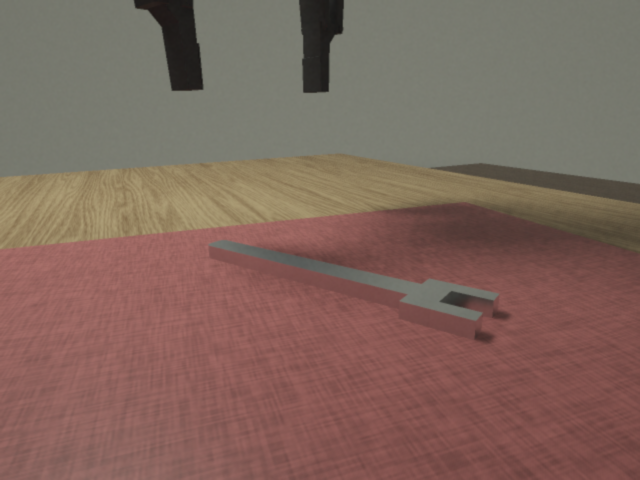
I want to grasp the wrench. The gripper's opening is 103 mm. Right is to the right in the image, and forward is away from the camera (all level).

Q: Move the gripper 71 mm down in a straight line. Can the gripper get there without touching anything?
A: Yes
